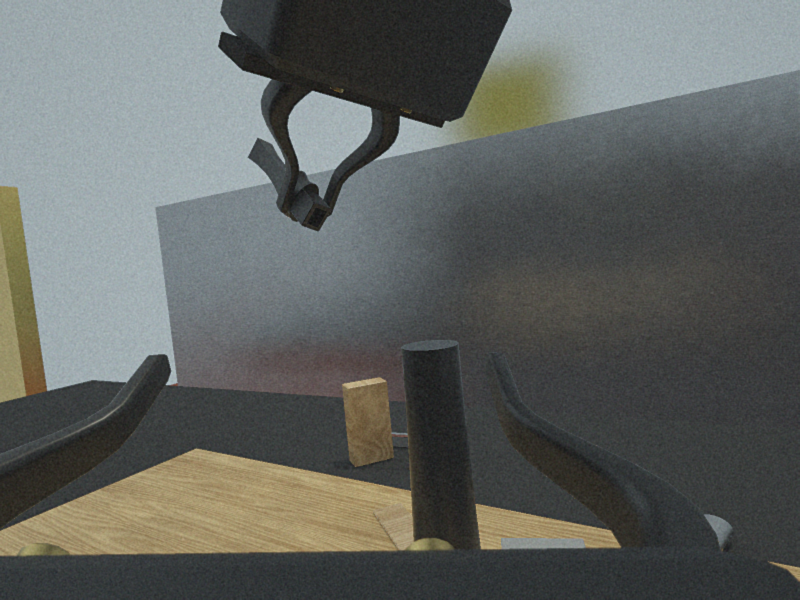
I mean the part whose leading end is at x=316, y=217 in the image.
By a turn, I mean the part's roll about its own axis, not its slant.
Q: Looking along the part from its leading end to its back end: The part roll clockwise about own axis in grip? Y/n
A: Yes
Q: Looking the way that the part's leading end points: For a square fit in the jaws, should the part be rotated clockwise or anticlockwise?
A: Clockwise
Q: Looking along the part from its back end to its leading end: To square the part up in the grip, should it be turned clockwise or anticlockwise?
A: Clockwise
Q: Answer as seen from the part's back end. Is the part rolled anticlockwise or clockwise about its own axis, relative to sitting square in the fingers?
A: Anticlockwise
